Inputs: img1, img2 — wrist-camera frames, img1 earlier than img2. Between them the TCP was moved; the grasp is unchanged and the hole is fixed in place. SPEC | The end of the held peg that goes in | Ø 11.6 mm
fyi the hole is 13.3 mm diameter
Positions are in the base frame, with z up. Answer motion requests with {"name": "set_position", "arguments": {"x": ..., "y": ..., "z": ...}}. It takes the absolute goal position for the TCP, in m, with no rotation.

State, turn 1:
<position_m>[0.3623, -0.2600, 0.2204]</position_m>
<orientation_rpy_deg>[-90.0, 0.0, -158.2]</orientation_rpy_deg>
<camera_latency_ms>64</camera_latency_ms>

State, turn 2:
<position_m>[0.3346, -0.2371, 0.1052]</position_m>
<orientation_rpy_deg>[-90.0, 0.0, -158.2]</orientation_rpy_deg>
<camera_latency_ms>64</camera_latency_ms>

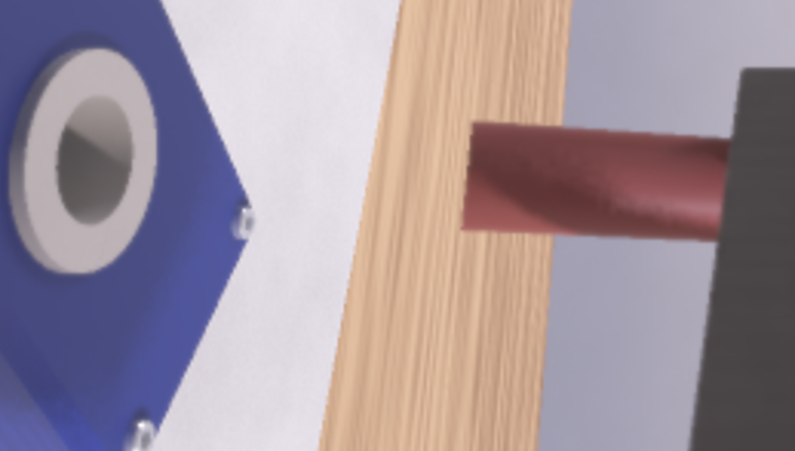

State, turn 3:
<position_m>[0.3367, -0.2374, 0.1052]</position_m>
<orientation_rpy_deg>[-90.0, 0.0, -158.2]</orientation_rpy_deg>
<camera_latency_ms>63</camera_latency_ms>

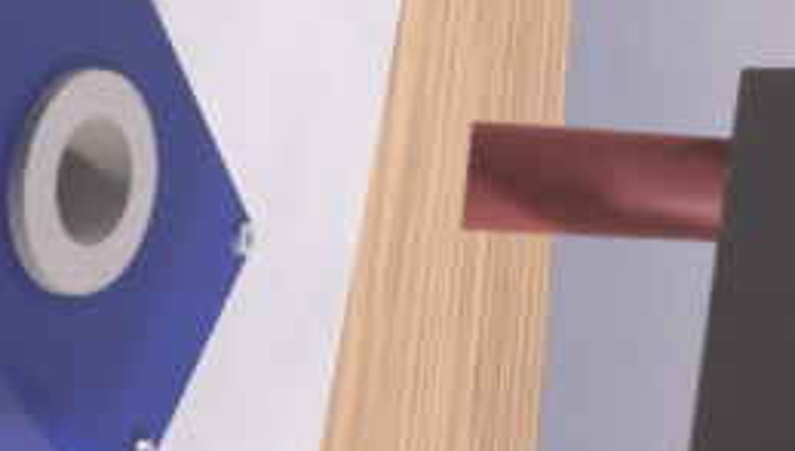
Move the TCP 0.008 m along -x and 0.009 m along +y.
{"name": "set_position", "arguments": {"x": 0.3287, "y": -0.2284, "z": 0.1052}}
